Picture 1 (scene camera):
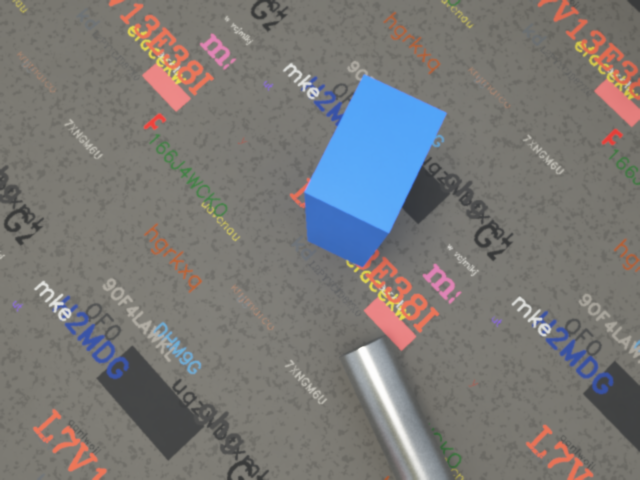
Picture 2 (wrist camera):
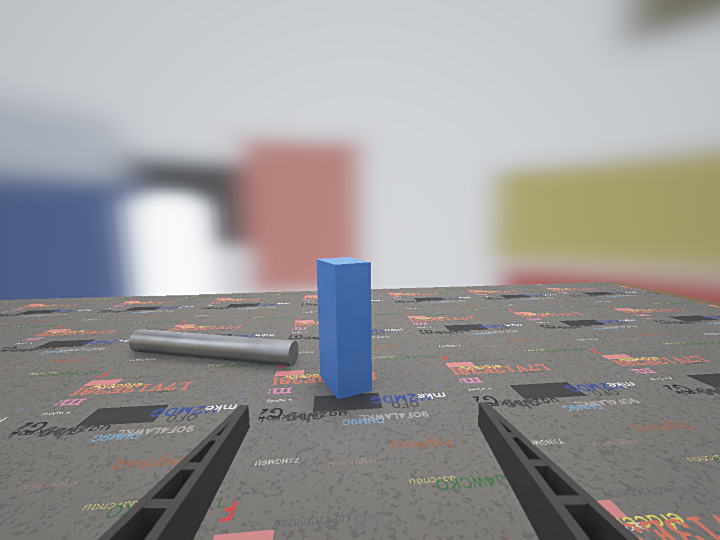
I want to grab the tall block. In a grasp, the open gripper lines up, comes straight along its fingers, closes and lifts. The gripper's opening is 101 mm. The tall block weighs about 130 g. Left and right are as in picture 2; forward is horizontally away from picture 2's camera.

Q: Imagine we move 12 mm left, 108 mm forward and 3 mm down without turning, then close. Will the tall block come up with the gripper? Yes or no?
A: No

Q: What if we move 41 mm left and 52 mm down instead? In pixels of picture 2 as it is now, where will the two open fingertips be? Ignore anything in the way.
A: (168, 521) and (386, 519)

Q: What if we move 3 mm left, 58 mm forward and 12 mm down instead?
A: (276, 380) and (439, 378)

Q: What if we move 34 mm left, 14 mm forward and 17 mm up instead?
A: (186, 366) and (398, 364)

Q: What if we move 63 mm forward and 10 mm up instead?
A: (282, 342) and (442, 340)
